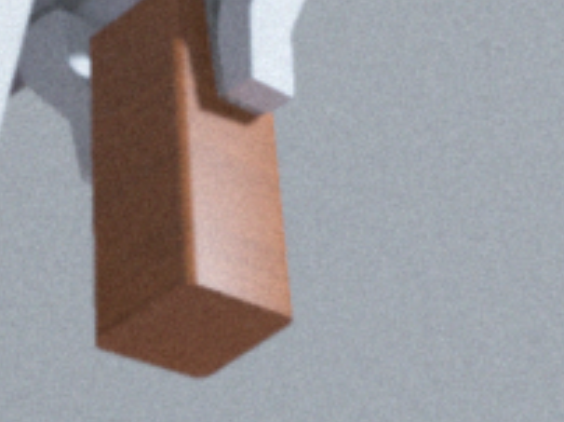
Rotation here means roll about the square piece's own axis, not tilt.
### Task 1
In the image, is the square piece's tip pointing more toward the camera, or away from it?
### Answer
toward

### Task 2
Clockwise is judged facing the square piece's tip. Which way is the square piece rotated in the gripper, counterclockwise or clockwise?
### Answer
counterclockwise

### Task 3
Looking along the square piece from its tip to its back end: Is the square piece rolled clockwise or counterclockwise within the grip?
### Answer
counterclockwise
